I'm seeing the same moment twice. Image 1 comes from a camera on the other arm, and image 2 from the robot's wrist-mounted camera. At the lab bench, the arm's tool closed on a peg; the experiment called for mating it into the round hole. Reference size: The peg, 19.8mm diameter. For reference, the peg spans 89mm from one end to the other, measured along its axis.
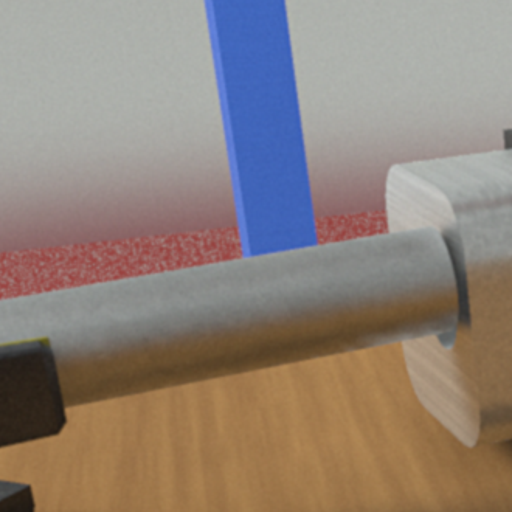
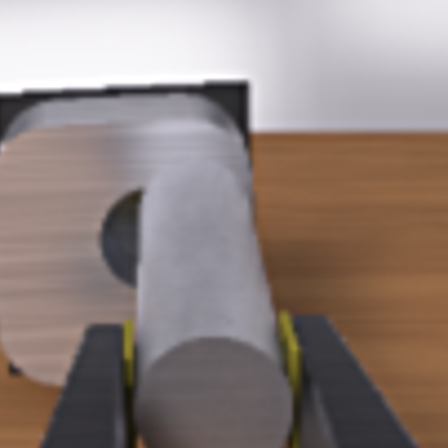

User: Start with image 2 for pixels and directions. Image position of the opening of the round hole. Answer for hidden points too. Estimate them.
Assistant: (154, 239)
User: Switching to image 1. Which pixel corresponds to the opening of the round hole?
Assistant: (439, 297)
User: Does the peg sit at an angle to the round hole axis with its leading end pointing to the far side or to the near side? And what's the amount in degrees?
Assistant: Near side, 1 degree
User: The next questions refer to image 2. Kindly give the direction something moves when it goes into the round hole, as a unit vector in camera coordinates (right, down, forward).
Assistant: [-0.01, -0.37, 0.93]
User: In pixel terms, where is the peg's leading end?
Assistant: (194, 210)
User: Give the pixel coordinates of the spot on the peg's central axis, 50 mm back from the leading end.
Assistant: (203, 303)
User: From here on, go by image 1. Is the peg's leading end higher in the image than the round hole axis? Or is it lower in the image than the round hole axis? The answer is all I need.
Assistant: Higher
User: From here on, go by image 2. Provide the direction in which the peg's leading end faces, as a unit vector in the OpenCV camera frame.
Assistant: [0.00, -0.39, 0.92]
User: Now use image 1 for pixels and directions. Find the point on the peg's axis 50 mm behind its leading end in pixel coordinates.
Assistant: (167, 329)
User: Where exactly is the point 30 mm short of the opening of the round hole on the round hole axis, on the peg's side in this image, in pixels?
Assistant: (284, 323)
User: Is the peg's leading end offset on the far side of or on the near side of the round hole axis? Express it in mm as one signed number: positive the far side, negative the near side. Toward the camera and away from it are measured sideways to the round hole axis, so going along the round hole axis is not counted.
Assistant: -8.8
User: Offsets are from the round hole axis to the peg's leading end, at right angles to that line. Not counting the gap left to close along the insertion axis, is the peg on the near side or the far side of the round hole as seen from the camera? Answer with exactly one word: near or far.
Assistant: near
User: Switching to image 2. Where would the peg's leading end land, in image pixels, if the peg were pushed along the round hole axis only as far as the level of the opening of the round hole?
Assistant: (194, 208)
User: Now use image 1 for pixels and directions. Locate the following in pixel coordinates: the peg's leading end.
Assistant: (440, 279)
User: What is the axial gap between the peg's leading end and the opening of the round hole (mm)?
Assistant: 1.7 mm
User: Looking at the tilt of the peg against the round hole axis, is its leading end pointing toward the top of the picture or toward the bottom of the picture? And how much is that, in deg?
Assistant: Up, 1 degree
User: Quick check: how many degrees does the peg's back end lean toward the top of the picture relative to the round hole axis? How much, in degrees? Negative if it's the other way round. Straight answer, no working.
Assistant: -1
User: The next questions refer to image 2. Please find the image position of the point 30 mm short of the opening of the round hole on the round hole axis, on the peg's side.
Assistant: (156, 289)
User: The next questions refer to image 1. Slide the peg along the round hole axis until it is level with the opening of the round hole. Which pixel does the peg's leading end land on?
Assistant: (448, 277)
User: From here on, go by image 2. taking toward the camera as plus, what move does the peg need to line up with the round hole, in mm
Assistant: -5.3 mm
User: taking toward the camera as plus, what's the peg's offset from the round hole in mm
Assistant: +5.3 mm
